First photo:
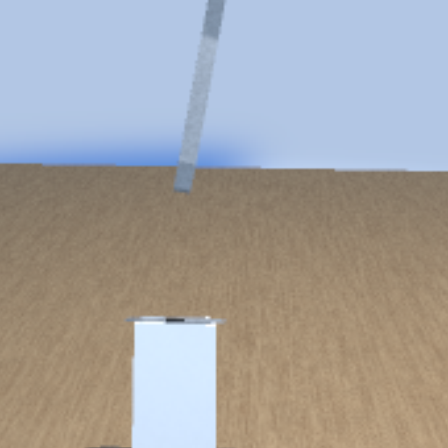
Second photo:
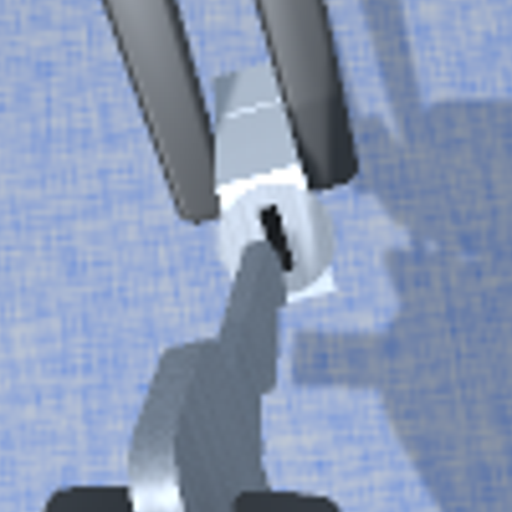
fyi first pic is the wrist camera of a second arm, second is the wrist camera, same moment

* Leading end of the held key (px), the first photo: (181, 190)
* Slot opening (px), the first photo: (175, 320)
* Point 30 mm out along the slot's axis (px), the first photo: (177, 108)
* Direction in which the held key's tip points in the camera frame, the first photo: [-0.18, 0.97, -0.13]
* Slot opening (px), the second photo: (276, 239)
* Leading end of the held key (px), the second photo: (270, 265)
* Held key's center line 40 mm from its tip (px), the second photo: (217, 489)
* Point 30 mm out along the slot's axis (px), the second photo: (293, 343)
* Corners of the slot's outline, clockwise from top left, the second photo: (256, 209), (276, 203), (295, 269), (275, 274)
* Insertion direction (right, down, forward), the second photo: [0.04, -0.19, 0.98]
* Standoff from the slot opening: 17.6 mm
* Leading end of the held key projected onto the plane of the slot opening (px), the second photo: (263, 213)
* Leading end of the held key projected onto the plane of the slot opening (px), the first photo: (180, 322)
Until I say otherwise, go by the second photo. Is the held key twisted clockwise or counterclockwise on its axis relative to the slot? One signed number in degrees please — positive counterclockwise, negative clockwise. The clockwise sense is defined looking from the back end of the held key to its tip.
2
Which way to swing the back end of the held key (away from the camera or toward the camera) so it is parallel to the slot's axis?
Toward
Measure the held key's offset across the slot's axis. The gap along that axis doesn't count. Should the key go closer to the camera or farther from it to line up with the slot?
Farther
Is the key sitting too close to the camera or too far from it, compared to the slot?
Too close
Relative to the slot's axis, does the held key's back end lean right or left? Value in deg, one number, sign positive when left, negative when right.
9
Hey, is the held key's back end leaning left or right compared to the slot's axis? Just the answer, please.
Left
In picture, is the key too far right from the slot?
No
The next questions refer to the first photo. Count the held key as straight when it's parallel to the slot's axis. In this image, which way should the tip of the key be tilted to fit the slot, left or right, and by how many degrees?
Right, 9 degrees
